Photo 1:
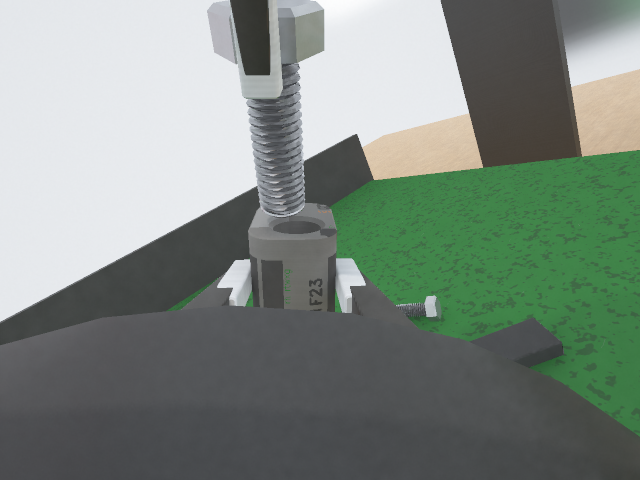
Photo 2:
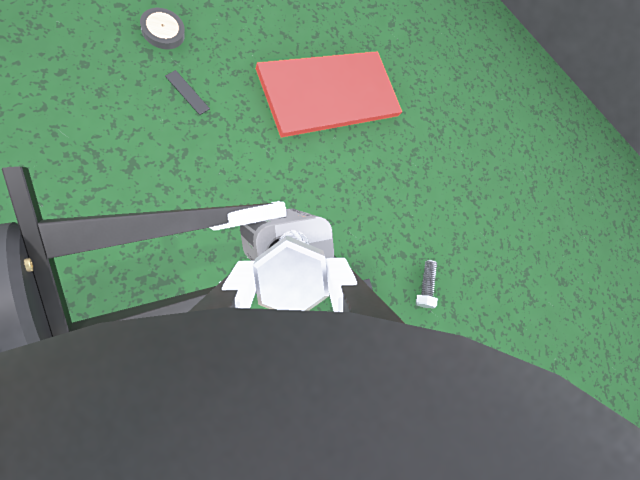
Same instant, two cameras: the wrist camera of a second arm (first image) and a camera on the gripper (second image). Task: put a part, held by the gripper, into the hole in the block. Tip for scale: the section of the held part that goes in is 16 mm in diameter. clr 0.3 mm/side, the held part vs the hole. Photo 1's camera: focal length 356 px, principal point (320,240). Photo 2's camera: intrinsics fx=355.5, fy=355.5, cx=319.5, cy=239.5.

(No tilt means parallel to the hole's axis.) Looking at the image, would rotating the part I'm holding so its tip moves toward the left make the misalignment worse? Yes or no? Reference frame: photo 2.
No
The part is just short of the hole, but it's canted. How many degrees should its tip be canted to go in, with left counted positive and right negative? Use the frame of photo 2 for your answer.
+19°
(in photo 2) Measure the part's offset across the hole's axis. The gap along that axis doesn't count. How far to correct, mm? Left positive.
3.6 mm
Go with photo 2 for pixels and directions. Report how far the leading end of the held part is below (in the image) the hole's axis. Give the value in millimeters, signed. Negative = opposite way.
-5.3
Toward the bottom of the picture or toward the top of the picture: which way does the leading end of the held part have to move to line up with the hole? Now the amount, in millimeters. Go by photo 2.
5.3 mm down
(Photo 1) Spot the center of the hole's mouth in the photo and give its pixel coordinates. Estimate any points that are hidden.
(297,224)
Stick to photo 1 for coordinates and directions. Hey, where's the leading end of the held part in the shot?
(282,205)
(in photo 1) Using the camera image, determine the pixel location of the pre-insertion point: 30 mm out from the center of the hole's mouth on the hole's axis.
(295,133)
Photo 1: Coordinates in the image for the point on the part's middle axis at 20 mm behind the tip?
(278,152)
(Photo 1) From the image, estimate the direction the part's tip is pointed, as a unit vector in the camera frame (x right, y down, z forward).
[0.01, 0.77, 0.64]
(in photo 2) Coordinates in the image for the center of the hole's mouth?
(283,253)
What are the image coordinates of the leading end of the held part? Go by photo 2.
(293,245)
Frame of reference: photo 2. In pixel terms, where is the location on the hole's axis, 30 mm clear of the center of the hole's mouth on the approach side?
(302,268)
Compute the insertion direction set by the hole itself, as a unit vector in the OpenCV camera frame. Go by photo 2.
[-0.38, -0.18, 0.91]
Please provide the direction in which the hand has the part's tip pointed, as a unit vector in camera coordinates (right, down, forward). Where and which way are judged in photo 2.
[-0.06, -0.20, 0.98]
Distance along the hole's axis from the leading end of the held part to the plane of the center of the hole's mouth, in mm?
5.5 mm
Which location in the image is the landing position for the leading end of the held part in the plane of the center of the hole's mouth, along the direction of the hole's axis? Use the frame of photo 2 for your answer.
(290,243)
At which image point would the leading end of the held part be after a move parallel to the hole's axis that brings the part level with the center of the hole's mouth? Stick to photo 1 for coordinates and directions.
(283,220)
